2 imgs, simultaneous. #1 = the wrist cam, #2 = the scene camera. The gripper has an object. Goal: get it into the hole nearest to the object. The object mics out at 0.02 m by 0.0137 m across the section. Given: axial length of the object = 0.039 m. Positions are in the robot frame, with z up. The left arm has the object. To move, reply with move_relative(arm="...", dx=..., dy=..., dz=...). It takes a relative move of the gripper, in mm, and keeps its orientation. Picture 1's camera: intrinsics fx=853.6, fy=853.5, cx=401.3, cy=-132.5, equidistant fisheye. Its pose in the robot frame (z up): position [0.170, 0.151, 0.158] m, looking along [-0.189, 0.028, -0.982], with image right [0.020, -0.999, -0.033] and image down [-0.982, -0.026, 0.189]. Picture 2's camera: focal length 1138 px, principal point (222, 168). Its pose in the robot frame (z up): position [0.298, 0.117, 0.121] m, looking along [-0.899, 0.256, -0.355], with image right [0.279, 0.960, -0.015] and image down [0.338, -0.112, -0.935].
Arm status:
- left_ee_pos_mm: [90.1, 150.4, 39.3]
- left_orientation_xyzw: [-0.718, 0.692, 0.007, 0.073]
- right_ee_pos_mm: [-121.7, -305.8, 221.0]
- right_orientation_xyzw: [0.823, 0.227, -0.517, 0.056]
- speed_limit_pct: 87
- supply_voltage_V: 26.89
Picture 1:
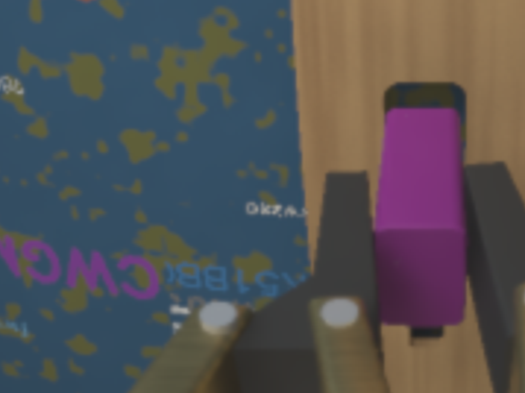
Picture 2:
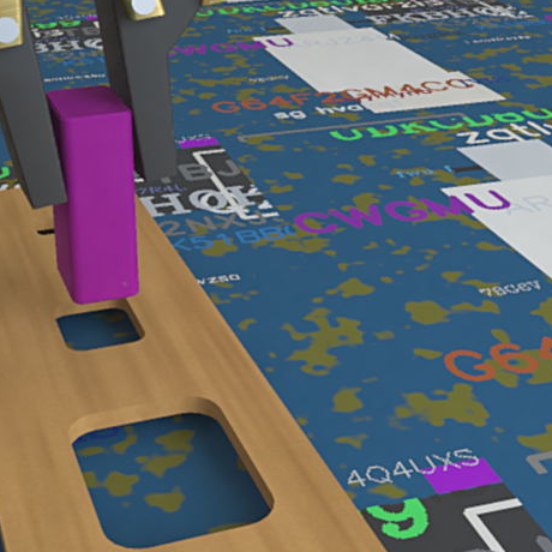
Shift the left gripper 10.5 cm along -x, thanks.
move_relative(arm="left", dx=-105.0, dy=0.0, dz=0.0)
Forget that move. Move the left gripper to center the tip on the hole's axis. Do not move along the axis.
move_relative(arm="left", dx=-0.8, dy=-0.4, dz=0.0)
